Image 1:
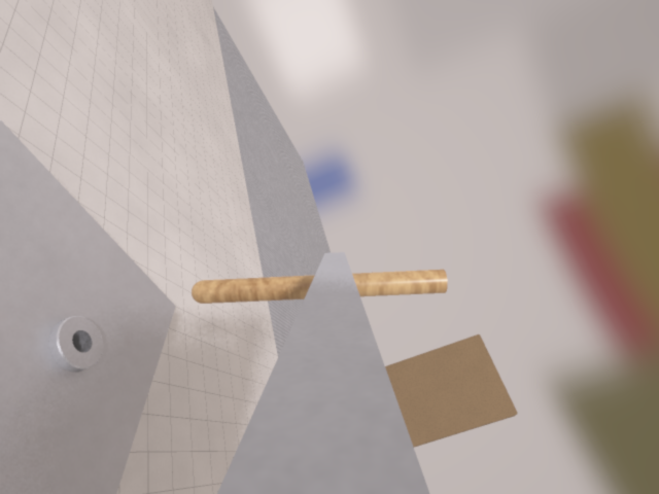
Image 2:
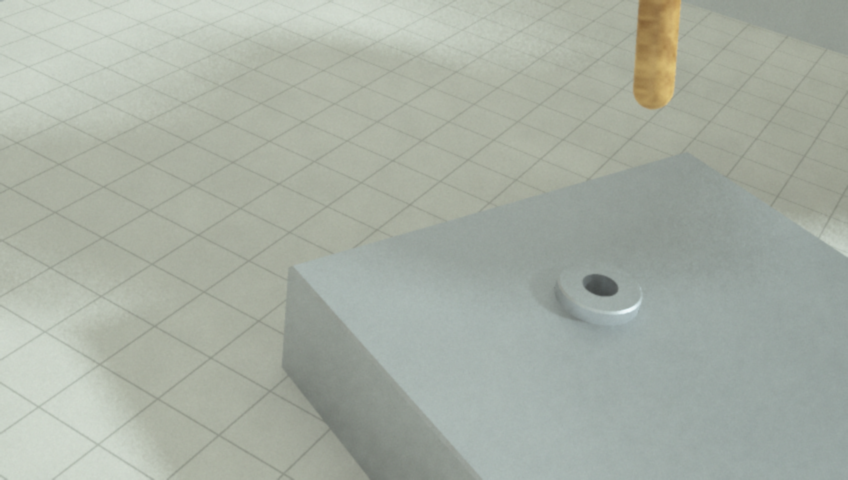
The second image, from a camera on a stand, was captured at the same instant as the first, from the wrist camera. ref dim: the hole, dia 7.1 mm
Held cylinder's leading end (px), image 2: [651, 108]
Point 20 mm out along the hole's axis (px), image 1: [137, 318]
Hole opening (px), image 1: [82, 341]
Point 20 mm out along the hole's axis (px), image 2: [625, 198]
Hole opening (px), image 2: [600, 285]
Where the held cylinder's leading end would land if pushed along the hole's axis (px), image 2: [600, 289]
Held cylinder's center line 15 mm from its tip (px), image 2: [658, 19]
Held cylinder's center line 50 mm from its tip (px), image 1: [363, 284]
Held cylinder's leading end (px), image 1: [192, 292]
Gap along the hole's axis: 39.1 mm
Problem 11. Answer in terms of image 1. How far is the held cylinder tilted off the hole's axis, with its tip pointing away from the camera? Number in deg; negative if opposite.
-6.3
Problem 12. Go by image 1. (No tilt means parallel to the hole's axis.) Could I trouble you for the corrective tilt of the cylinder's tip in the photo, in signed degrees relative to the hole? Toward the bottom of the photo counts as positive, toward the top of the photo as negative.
+19.3°
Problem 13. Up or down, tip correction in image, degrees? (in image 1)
Down 19.3°
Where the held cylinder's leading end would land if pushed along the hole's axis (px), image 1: [81, 337]
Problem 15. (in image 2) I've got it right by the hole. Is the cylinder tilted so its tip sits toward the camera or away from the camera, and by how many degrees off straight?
Tip toward the camera, 16.7°
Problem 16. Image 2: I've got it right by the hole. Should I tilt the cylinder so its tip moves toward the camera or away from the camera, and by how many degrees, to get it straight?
Tip away from the camera, 16.7°
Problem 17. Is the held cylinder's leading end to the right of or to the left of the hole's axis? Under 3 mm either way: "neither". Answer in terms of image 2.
neither
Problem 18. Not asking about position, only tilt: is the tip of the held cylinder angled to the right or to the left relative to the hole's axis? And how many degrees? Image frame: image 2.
Right, 11.7°
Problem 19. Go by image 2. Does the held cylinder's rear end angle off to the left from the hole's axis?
Yes
